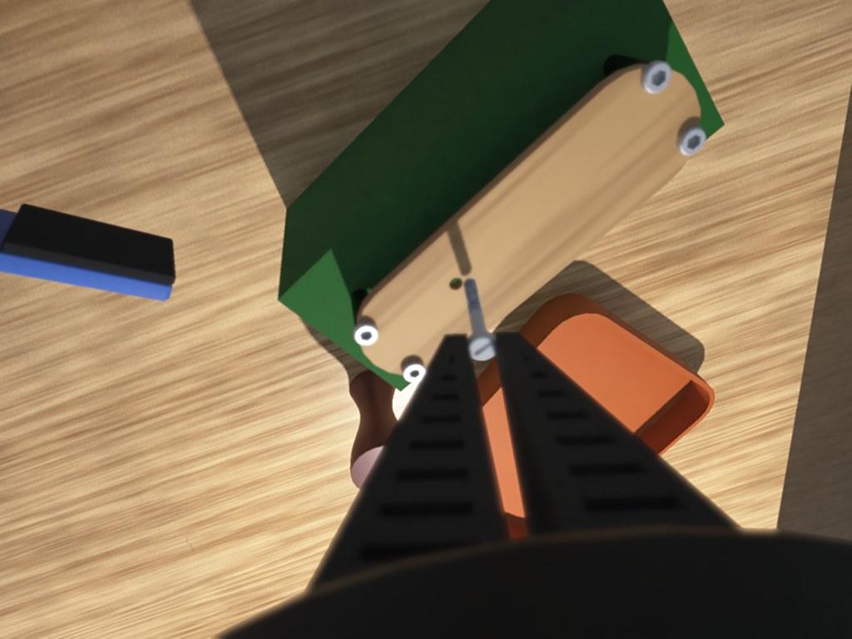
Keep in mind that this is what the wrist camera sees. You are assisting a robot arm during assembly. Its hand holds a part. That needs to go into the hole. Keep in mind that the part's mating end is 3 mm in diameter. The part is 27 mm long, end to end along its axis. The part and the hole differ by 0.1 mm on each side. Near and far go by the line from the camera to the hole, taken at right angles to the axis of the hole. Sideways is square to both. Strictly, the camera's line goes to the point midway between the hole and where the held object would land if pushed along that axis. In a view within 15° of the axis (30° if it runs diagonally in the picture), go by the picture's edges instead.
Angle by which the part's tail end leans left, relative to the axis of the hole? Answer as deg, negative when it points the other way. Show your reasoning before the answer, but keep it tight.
Tip at (469, 283)
20 mm back along its center line: (479, 330)
If it were straight, that would be at (495, 329)
The difference has a component of 14.6 px left
At about 5.0 px/mm, that's 14.6 / 5.0 = 2.9 mm
Its tail end leans asin(2.9 / 20) = 8° that way, so its tip points right
=> 8
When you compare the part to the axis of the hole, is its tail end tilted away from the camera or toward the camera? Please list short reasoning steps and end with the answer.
Tip at (469, 283)
20 mm back along its center line: (479, 330)
If it were straight, that would be at (495, 329)
The difference has a component of 5.9 px toward the camera
At about 3.96 px/mm, that's 5.9 / 3.96 = 1.5 mm
Its tail end leans asin(1.5 / 20) = 4° that way, so its tip points away from the camera
=> toward
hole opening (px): (456, 283)
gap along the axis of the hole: 1.9 mm
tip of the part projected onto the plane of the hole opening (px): (467, 279)
